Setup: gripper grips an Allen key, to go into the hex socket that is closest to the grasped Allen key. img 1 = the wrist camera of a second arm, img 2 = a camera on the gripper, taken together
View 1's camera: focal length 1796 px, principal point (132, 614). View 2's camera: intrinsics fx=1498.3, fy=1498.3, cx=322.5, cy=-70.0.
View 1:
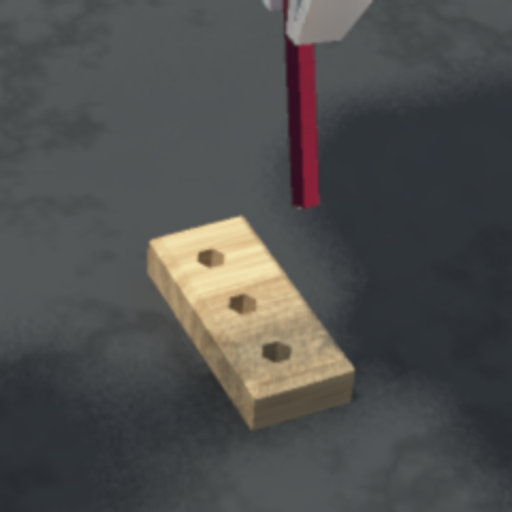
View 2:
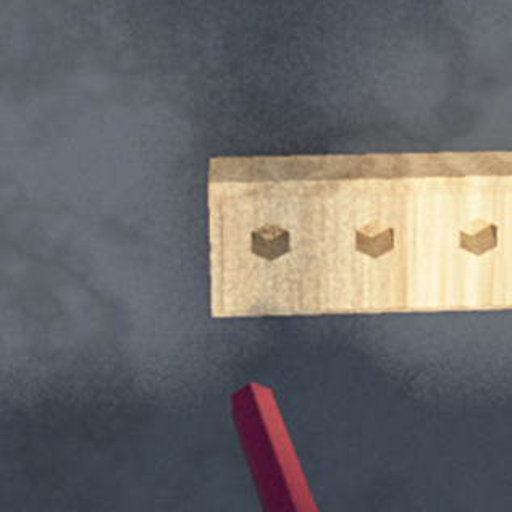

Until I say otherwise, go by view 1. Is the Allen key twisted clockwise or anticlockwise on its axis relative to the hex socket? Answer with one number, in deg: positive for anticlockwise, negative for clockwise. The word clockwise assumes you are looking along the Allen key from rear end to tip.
0
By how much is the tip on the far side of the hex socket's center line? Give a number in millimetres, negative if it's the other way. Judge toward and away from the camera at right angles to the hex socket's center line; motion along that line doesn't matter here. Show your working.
View 1: tip at (305, 202), hex socket at (276, 352)
View 2: tip at (250, 401), hex socket at (270, 242)
Let g be the gap along the axis, d the offset away from view 1's camera, and s the offset to the right in view 1
s ≈ 2.1 mm
In view 1 it looks 24.6 mm out along the axis: 0.74 g + 0.67 d = 24.6
In view 2 it looks -2.8 mm across the axis (right is positive): 0.85 d - 0.53 s = -2.8
Solving: g = 35.0 mm, d = -2.0 mm
=> -2.0
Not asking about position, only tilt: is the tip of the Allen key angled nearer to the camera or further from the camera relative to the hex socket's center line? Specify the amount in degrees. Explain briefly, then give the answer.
Tip at (305, 202)
20 mm back along its center line: (301, 88)
If it were straight, that would be at (317, 98)
The difference has a component of 10.3 px further from the camera
At about 3.78 px/mm, that's 10.3 / 3.78 = 2.7 mm
Its rear end leans asin(2.7 / 20) = 8° that way, so its tip points nearer to the camera
=> nearer, 8 degrees
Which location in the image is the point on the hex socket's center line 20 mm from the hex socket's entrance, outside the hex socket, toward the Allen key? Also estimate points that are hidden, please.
(285, 265)
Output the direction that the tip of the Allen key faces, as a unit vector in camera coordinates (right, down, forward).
[0.10, 0.74, 0.67]
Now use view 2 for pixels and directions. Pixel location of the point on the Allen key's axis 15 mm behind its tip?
(277, 479)
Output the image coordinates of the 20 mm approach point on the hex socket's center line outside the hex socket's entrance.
(273, 322)
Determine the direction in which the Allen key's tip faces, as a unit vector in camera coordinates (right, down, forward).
[-0.23, -0.23, 0.94]
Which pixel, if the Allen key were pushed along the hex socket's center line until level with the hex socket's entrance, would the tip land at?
(249, 247)
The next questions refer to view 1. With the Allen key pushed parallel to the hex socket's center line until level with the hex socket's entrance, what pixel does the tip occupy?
(286, 361)
